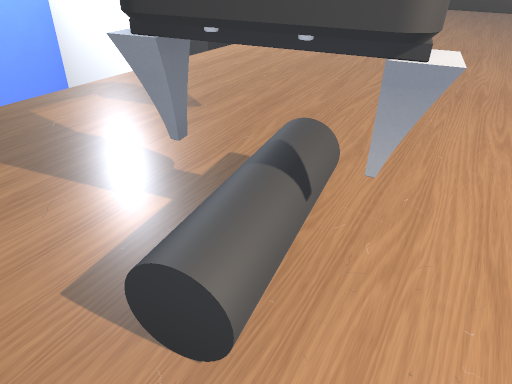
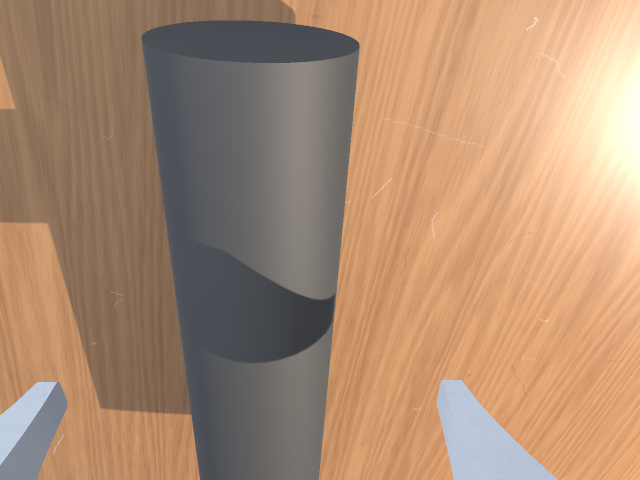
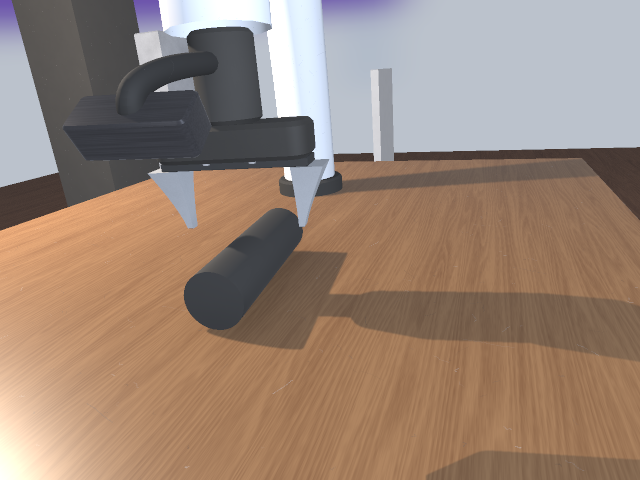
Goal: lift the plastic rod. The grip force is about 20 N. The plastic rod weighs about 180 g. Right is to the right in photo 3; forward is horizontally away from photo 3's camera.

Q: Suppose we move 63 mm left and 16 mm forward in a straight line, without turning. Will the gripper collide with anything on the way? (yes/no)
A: no
